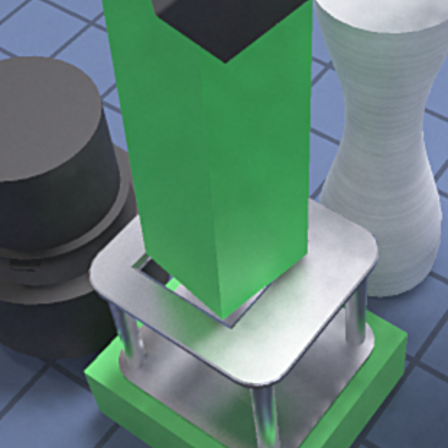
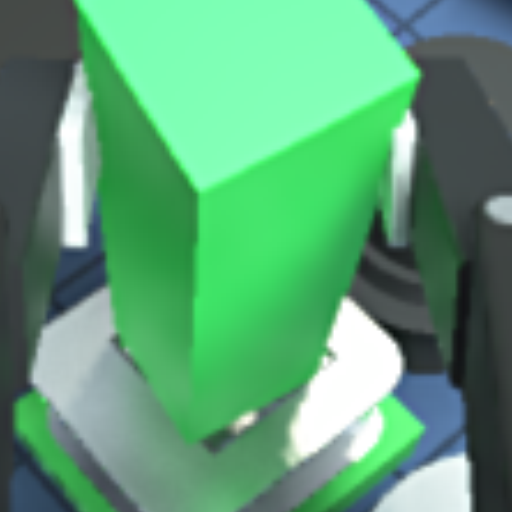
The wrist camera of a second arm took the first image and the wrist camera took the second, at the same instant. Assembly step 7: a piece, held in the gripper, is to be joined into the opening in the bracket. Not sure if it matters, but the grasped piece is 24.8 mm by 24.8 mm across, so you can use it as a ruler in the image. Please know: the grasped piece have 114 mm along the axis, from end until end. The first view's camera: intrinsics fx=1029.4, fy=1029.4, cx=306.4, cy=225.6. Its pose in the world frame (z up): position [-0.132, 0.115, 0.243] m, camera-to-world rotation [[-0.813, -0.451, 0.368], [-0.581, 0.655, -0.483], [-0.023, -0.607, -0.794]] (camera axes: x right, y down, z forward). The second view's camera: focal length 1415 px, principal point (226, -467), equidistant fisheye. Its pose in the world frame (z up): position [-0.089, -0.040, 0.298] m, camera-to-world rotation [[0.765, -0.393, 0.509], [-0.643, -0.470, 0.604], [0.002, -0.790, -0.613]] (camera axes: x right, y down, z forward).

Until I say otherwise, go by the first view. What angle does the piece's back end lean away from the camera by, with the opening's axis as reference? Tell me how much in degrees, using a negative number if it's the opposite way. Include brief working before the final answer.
Tip at (226, 253)
50 mm back along its center line: (213, 80)
If it were straight, that would be at (202, 88)
The difference has a component of 6.7 px away from the camera
At about 3.96 px/mm, that's 6.7 / 3.96 = 1.7 mm
Its back end leans asin(1.7 / 50) = 2° that way, so its tip points toward the camera
Final answer: 2
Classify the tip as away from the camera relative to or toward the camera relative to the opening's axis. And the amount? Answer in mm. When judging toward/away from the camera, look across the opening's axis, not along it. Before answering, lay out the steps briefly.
The first view: tip at (226, 253), opening at (220, 254)
The second view: tip at (215, 352), opening at (224, 349)
Let g be the gap along the axis, d the offset away from the first view's camera, and s the offset to the right in the first view
s ≈ 1.3 mm
In the first view it looks 0.0 mm out along the axis: 0.59 g + 0.81 d = 0.0
In the second view it looks -1.5 mm across the axis (right is positive): 1.0 d - 0.08 s = -1.5
Solving: g = 1.9 mm, d = -1.4 mm
Final answer: Toward, 1.4 mm
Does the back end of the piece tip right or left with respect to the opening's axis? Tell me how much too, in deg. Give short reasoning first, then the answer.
Tip at (226, 253)
50 mm back along its center line: (213, 80)
If it were straight, that would be at (202, 88)
The difference has a component of 11.9 px right
At about 5.62 px/mm, that's 11.9 / 5.62 = 2.1 mm
Its back end leans asin(2.1 / 50) = 2° that way, so its tip points left
Final answer: Right, 2°
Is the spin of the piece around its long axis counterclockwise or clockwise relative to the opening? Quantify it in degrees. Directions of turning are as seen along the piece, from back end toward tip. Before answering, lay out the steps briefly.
Across its tip, its midline runs from (182, 285) to (268, 222)
Matched to the opening, that would run from (189, 290) to (261, 217)
So it's rolled about 9° clockwise
Final answer: Clockwise, 9°
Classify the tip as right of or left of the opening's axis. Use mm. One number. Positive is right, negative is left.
1.3
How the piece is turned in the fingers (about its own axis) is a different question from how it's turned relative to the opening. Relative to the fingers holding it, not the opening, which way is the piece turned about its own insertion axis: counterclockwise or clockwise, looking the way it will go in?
Counterclockwise
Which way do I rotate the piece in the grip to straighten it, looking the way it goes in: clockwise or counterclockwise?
clockwise
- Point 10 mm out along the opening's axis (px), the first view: (216, 226)
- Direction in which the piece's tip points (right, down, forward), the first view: [-0.01, 0.64, 0.77]
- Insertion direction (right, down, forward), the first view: [0.02, 0.61, 0.79]
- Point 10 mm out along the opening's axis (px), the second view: (224, 331)
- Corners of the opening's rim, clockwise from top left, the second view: (116, 339), (233, 255), (333, 356), (214, 448)
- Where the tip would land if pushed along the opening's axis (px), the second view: (215, 356)
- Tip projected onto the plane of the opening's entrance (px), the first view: (227, 258)
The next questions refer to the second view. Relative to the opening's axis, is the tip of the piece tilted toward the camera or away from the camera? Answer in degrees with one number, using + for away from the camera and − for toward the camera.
3
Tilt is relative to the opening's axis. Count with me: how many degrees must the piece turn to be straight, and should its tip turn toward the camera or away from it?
3 degrees, toward the camera.
